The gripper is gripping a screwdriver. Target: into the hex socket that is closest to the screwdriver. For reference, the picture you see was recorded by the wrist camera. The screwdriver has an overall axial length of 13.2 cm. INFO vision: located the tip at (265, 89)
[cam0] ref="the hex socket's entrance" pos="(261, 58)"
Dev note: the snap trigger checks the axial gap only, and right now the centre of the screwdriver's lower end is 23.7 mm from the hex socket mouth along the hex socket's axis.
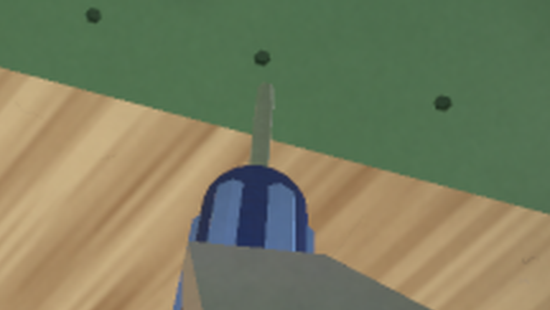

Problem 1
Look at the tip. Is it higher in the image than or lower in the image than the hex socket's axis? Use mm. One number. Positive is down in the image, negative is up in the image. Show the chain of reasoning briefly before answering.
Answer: Tip at (265, 89), hex socket at (261, 58)
Gap along the axis ≈ 23.7 mm
Pushed straight in, it lands at (274, 59)
Its miss has a component of 0.4 px down in the image
Scale that way ≈ 4.64 px/mm
Offset = 0.4 / 4.64 = 0.1 mm
=> 0.1
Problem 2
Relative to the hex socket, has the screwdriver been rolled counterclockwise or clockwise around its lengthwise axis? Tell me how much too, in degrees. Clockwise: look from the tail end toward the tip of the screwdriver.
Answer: Can't tell exactly from this view: probably between 8 degrees clockwise and 32 degrees counterclockwise. A closer look or another angle would help.
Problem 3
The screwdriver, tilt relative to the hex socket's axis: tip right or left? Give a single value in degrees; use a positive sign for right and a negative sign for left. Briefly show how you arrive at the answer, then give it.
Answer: Tip at (265, 89)
50 mm back along its center line: (256, 183)
If it were straight, that would be at (240, 176)
The difference has a component of 16.6 px right
At about 6.72 px/mm, that's 16.6 / 6.72 = 2.5 mm
Its tail end leans asin(2.5 / 50) = 3° that way, so its tip points left
=> -3
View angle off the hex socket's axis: 15 degrees
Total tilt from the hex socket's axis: 3 degrees
